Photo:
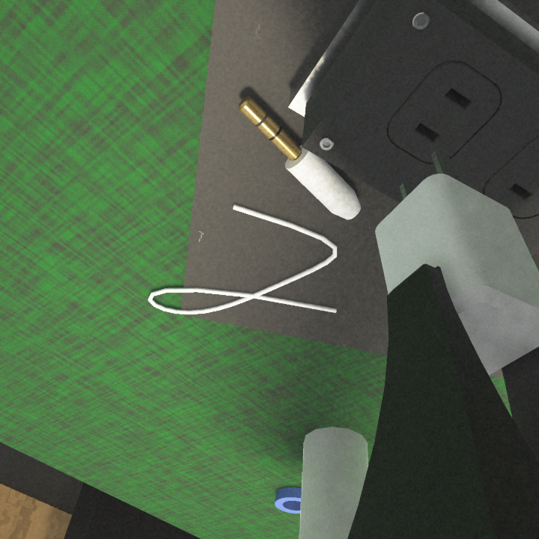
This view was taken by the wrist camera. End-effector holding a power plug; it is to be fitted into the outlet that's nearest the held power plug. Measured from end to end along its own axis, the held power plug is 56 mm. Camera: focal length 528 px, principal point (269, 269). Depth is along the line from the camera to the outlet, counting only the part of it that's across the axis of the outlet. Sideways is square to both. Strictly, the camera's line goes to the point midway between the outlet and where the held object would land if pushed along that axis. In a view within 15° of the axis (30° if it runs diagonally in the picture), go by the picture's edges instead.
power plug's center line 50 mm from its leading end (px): (473, 317)

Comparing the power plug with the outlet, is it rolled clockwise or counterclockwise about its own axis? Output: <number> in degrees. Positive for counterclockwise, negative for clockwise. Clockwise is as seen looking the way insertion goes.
-1

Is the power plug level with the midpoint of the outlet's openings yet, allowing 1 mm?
no
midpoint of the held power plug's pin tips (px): (424, 172)
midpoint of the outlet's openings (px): (442, 116)

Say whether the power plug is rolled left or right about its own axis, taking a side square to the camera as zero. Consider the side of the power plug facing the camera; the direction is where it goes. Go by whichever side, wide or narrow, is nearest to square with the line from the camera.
left
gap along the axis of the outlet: 15.3 mm

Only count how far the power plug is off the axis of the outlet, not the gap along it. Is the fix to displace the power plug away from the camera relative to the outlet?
No
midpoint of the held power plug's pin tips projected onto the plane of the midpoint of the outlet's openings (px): (418, 143)

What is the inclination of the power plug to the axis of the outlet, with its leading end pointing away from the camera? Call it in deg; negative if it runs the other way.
-6

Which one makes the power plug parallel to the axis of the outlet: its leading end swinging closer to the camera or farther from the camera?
farther
